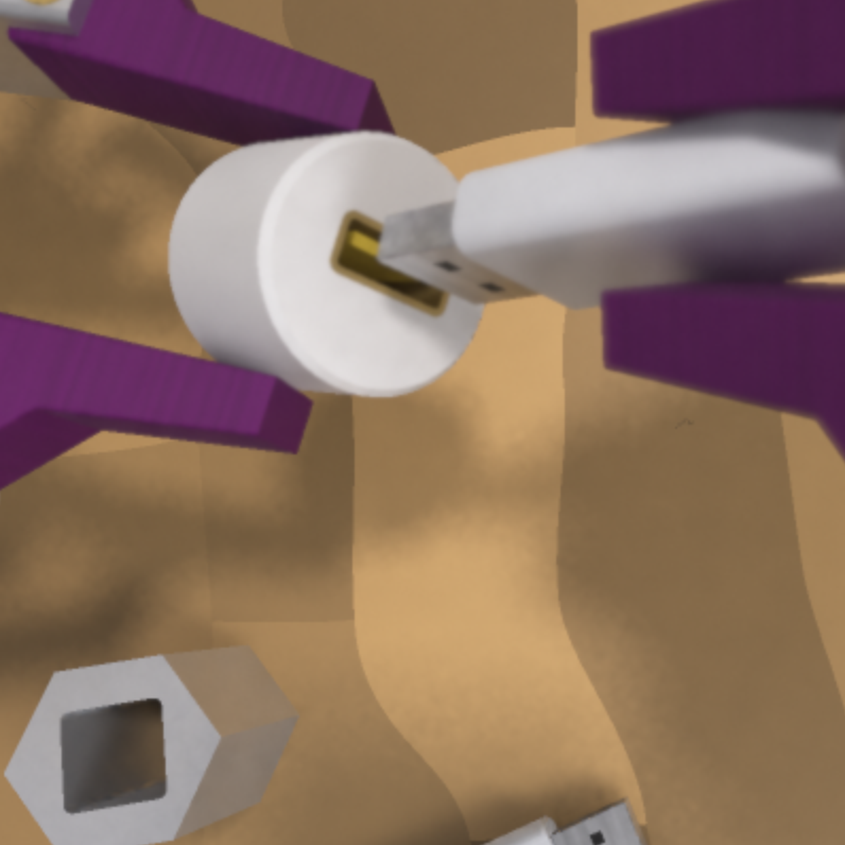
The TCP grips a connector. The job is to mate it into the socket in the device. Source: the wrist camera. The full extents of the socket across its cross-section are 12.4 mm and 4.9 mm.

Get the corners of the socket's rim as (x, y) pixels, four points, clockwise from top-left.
(351, 216), (451, 267), (438, 310), (335, 264)
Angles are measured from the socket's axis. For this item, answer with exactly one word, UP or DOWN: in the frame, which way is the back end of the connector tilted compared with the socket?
UP
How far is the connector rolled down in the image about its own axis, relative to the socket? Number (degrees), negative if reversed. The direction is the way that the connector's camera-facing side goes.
+1
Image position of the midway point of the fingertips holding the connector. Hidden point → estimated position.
(663, 204)
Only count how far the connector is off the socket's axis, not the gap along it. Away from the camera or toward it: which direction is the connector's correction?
Away from the camera.
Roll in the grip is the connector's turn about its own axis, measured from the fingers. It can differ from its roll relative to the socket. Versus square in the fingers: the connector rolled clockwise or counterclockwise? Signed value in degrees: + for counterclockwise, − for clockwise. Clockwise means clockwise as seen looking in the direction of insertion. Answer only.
-25
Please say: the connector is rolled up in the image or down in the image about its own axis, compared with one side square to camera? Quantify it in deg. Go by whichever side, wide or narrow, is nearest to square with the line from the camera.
30° up
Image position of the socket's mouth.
(396, 265)
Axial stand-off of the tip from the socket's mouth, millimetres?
7.6 mm
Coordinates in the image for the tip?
(432, 262)
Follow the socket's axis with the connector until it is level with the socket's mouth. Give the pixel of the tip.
(381, 262)
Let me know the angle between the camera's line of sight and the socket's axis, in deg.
37
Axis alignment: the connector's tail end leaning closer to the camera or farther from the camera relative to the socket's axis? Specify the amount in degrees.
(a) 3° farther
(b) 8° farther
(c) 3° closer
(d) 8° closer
a
